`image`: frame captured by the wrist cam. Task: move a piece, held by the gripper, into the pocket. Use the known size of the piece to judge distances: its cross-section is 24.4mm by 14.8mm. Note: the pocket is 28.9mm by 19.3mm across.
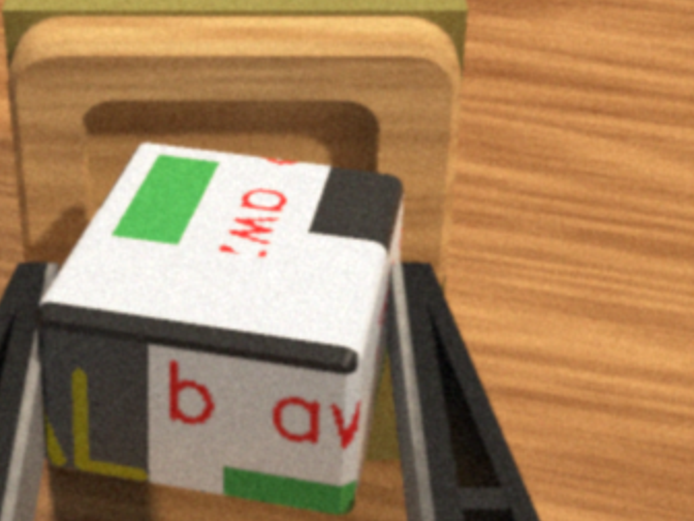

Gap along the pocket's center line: 10.4 mm

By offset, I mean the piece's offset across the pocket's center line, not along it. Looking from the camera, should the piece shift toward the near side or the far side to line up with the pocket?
Far side

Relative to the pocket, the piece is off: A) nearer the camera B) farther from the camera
A

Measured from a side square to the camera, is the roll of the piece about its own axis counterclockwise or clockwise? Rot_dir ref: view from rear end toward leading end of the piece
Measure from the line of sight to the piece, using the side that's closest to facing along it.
Counterclockwise
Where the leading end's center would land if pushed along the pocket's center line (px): (266, 154)
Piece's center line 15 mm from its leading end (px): (228, 323)

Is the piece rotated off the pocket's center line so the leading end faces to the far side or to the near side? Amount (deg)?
9.3° to the far side

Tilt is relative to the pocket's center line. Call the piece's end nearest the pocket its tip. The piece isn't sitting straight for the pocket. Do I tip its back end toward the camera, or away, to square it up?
Away
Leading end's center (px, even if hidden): (267, 226)
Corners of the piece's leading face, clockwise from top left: (148, 147), (394, 179), (387, 305), (148, 270)
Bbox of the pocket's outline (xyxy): [77, 100, 381, 256]
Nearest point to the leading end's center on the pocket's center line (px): (228, 253)
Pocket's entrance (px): (230, 180)

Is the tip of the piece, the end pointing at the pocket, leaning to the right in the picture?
Yes

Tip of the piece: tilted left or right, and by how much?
Right by 12.7°
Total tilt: 15.7°
